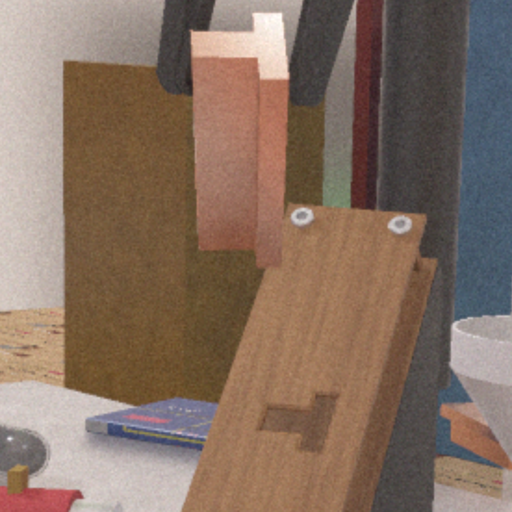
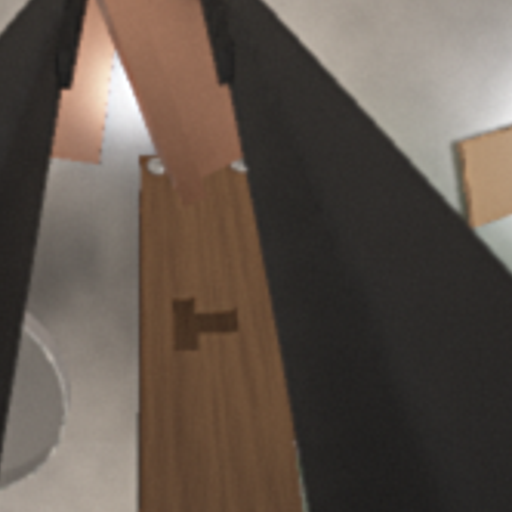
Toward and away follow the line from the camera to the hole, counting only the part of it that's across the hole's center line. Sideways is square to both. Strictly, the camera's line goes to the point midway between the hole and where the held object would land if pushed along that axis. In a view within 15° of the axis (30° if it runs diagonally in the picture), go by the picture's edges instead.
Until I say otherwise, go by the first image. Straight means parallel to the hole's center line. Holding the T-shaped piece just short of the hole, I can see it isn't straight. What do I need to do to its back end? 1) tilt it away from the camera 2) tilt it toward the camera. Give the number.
1

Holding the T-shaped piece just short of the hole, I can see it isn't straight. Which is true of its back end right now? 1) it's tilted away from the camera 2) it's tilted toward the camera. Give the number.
2

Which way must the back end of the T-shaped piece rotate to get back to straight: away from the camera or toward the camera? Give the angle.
Away from the camera, 8°

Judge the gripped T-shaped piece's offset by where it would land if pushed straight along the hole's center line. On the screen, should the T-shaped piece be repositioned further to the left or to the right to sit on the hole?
It should be repositioned further to the left.

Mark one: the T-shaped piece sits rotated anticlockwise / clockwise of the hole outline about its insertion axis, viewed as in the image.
anticlockwise

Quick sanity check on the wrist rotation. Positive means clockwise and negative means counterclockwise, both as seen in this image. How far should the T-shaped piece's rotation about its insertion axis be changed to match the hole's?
19°

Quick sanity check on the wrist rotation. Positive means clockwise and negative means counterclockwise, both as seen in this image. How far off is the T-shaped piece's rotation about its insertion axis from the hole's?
-19°

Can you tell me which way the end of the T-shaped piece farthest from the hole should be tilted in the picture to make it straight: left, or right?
Left

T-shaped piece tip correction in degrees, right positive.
13

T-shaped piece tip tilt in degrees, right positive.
-13

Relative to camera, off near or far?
Near
